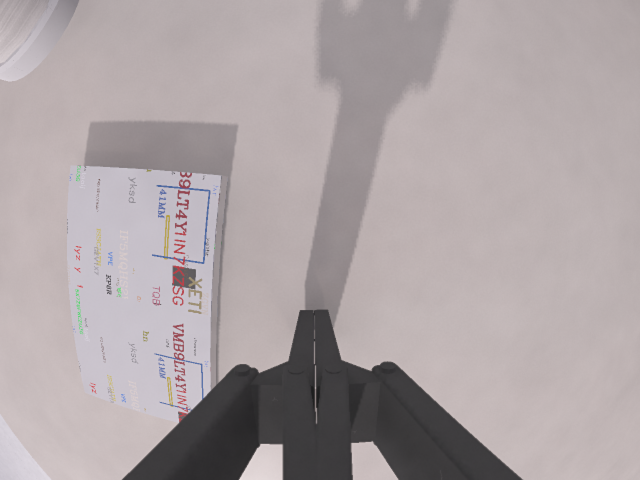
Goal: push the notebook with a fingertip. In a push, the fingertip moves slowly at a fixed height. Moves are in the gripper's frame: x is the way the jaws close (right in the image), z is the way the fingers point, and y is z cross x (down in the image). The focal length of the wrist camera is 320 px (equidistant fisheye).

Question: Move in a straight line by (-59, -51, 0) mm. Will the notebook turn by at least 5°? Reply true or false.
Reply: true

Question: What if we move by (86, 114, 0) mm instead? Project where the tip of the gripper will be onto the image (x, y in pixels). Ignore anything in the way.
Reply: (449, 475)

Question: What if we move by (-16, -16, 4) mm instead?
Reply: (276, 296)
